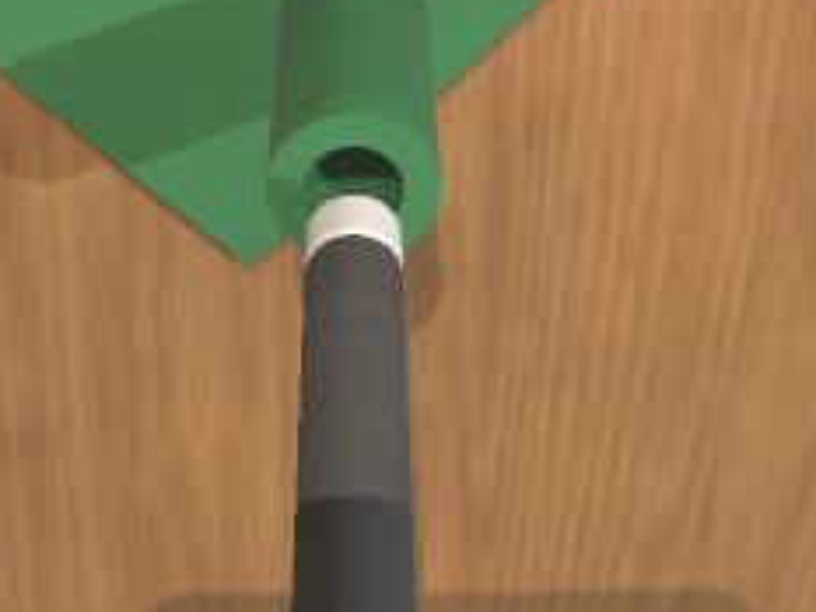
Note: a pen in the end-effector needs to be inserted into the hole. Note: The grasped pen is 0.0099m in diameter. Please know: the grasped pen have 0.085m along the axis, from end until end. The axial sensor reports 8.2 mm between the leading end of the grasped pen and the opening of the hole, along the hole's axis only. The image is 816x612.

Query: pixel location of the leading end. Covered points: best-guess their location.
x=353, y=230

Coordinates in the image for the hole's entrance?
x=354, y=190

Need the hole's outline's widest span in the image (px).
101

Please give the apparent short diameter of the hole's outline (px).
85

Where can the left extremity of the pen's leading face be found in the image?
x=315, y=230

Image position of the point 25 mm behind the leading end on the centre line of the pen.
x=353, y=372

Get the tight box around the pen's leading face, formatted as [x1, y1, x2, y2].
[316, 198, 391, 262]

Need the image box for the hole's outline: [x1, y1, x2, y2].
[303, 146, 404, 232]

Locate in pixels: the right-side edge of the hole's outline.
x=404, y=190

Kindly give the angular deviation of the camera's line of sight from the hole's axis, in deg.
31.0

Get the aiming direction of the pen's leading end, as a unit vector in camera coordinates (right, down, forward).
[0.00, -0.41, 0.91]

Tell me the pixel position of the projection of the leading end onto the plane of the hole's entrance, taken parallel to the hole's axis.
x=353, y=190

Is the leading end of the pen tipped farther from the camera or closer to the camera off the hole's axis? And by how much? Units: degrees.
0.0 degrees

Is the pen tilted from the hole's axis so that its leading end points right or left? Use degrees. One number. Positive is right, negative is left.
0.0

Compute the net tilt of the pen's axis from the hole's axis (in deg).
0.0
